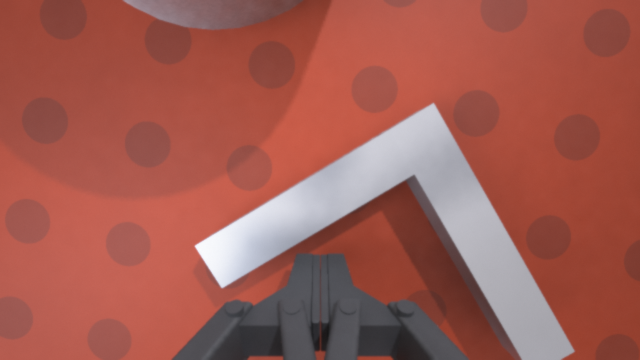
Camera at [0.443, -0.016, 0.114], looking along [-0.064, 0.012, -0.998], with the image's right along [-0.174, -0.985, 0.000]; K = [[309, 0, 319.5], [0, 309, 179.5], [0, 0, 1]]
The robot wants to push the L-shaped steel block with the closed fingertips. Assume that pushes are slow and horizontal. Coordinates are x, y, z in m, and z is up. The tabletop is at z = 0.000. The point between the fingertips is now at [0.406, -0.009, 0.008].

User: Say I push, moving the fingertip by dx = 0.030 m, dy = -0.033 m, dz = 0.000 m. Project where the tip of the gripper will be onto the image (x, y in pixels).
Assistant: [398, 167]

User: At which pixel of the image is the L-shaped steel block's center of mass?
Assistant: [399, 223]

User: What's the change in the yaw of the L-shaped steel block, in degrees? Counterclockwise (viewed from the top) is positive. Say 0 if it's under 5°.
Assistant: -18

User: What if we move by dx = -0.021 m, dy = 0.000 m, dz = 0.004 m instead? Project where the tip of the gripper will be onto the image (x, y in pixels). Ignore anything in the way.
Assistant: [331, 332]
